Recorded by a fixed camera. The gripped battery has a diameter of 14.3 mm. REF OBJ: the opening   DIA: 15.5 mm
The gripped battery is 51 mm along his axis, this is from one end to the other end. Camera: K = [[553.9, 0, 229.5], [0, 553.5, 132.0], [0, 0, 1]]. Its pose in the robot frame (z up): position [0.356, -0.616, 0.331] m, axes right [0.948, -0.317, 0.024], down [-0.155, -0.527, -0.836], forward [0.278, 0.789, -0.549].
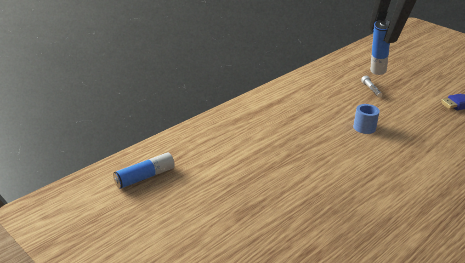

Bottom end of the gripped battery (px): (378, 70)
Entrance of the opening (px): (368, 109)
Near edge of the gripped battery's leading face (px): (377, 75)
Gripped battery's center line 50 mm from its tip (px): (383, 24)
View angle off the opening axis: 60°
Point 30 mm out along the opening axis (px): (373, 81)
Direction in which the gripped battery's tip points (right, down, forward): [0.12, 0.68, 0.73]
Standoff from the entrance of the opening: 43.3 mm
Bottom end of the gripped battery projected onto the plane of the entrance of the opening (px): (370, 111)

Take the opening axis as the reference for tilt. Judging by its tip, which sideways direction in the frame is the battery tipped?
Right

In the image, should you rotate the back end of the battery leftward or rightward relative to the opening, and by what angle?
Rightward, 4°

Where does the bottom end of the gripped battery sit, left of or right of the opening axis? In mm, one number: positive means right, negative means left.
2.7

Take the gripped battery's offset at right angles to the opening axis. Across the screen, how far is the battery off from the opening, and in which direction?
2.7 mm to the right

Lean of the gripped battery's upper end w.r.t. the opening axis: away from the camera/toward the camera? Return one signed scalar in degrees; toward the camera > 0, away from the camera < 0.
16

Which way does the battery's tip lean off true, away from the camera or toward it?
Away

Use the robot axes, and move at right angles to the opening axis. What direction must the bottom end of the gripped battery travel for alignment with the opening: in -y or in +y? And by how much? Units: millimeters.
+y, 3.6 mm

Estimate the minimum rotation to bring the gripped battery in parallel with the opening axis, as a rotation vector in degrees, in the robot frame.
[-10, 12, 0]

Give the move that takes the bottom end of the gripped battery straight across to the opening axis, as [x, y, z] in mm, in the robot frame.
[-0.7, 3.6, 0.0]

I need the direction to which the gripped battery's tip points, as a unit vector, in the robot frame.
[0.21, 0.18, -0.96]
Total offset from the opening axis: 3.7 mm
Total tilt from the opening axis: 16°
